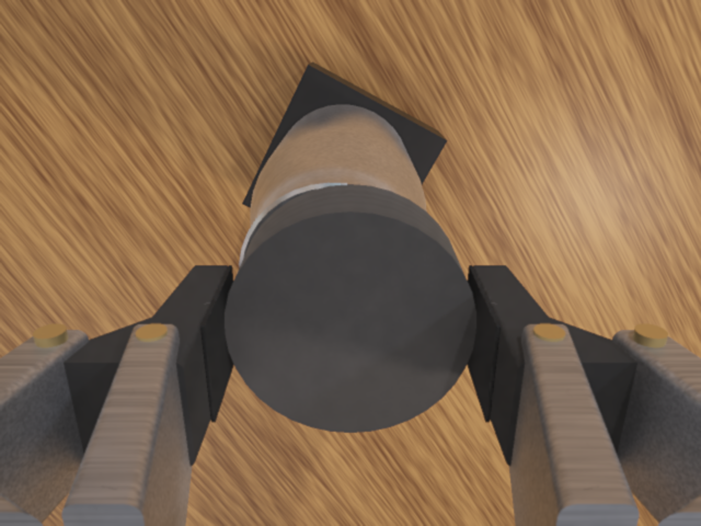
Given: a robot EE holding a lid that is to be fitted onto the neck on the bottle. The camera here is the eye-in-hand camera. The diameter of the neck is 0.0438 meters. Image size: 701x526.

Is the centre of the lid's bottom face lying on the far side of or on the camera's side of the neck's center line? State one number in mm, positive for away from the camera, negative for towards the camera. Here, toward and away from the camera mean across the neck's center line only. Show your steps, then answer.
Leading end at [350, 290], neck at [333, 276]
Gap along the axis ≈ 9.3 mm
Pushed straight on, it lands at [350, 274]
Its miss has a component of 3.3 px towards the camera
Scale that way ≈ 4.03 px/mm
Offset = 3.3 / 4.03 = 0.8 mm
=> -0.8

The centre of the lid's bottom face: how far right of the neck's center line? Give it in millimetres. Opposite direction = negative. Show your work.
Leading end at [350, 290], neck at [333, 276]
Gap along the axis ≈ 9.3 mm
Pushed straight on, it lands at [350, 274]
Its miss has a component of 17.5 px right
Scale that way ≈ 4.34 px/mm
Offset = 17.5 / 4.34 = 4.0 mm
=> 4.0
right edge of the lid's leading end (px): [459, 295]
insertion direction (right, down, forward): [0.01, -0.35, 0.94]
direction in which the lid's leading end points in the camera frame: [0.00, -0.39, 0.92]
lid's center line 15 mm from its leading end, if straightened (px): [349, 321]
